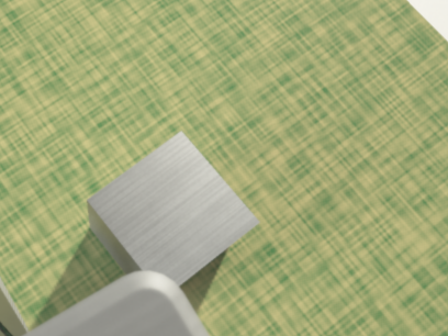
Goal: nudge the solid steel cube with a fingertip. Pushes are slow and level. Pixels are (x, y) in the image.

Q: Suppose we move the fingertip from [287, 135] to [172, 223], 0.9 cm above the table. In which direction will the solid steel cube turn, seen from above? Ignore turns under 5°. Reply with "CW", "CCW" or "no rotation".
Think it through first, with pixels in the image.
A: In the image, it goes mostly left.
The center of mass is at [165, 225]. Projected to the push's height, it's at [162, 231].
The push's line passes through the center of mass.
Pushing left, through the center of mass, slides it with almost no turn.
Answer: no rotation
